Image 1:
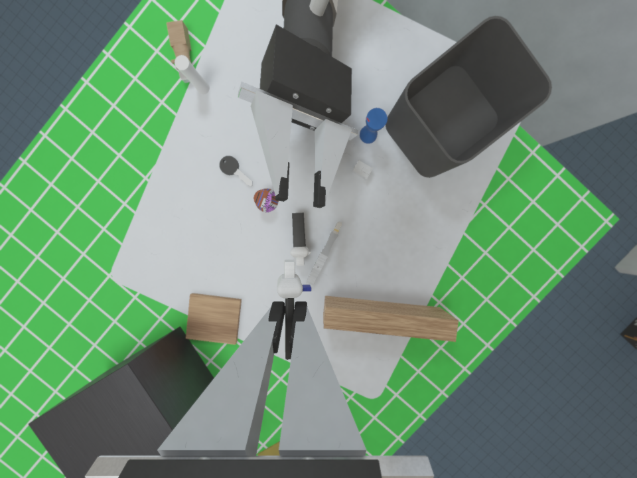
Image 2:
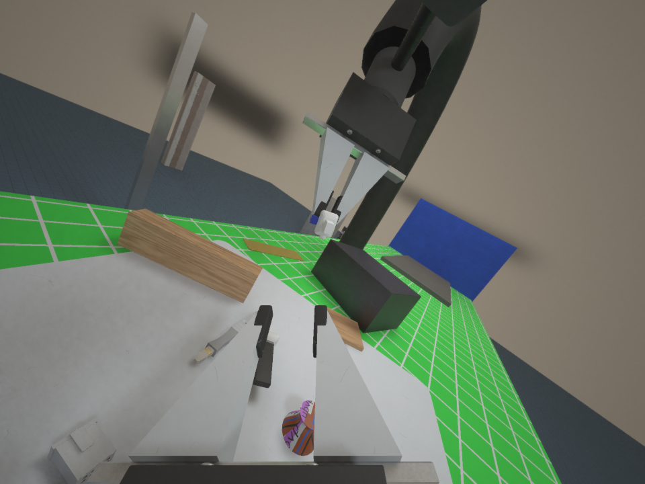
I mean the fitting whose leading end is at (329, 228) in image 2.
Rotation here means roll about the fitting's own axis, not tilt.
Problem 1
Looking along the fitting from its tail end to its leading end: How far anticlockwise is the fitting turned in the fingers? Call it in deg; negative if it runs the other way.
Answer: -10

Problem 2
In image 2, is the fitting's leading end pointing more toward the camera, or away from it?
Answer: toward

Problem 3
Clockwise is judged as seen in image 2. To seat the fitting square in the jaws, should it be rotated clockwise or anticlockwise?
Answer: clockwise
